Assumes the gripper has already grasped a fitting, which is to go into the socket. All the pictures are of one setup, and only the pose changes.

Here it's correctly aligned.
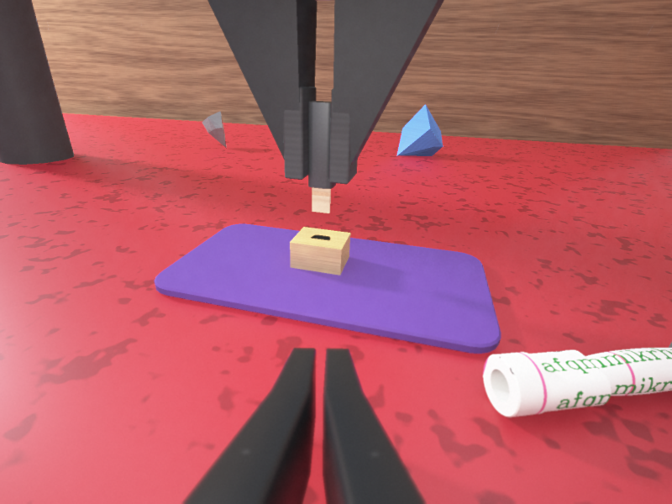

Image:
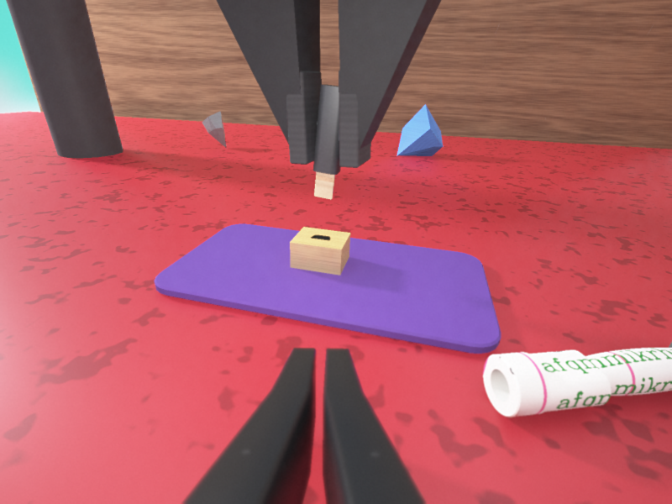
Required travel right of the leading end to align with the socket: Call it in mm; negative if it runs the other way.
-0.8
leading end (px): [323, 196]

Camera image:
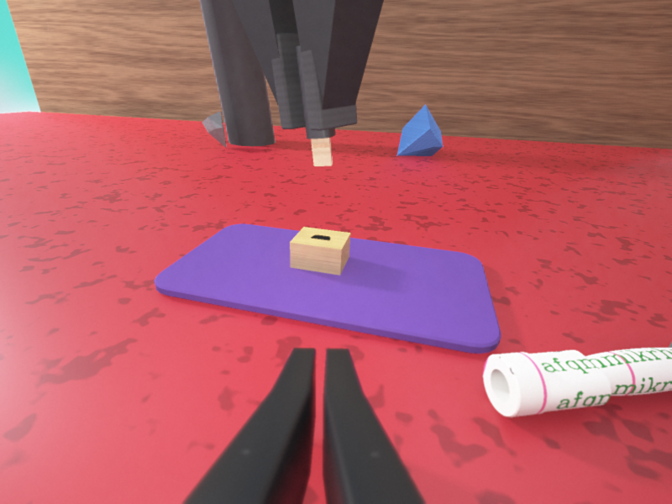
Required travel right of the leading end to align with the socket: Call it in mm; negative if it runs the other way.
-0.6
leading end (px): [324, 165]

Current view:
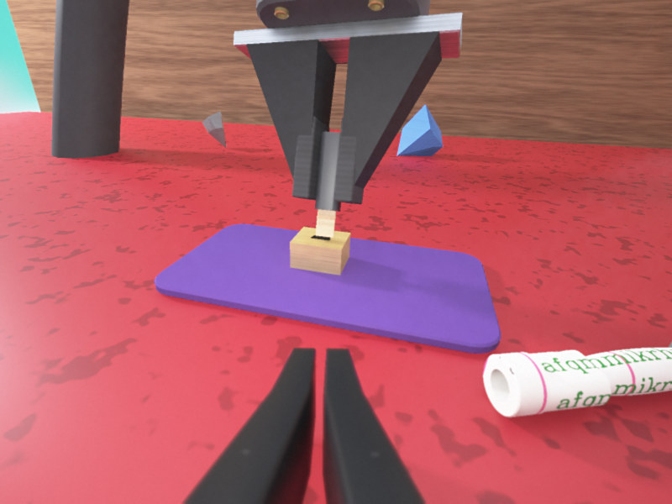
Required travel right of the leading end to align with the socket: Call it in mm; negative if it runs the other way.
-1.6
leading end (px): [325, 236]

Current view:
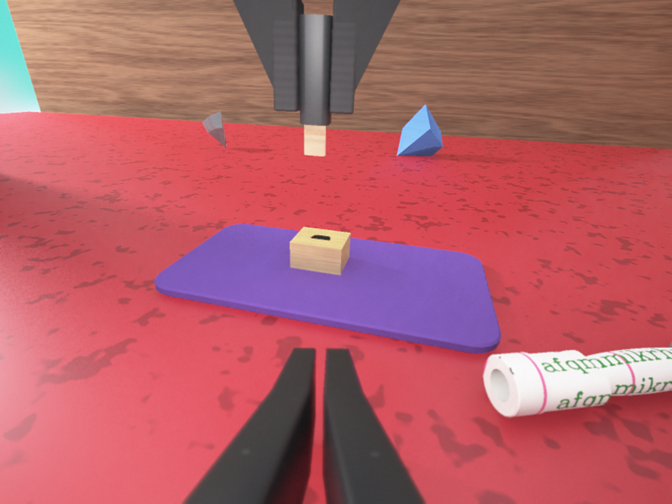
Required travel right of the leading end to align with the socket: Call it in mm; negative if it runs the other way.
+2.7
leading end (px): [315, 154]

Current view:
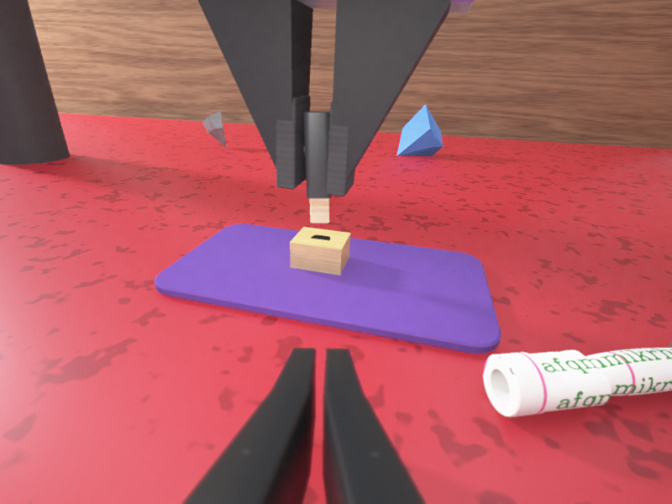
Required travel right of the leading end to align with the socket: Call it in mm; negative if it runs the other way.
+0.6
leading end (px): [320, 221]

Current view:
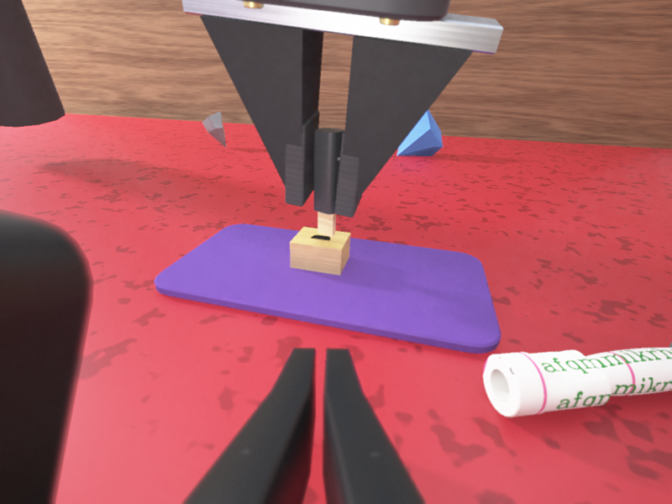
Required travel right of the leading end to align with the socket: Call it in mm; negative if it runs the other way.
-2.5
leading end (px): [327, 233]
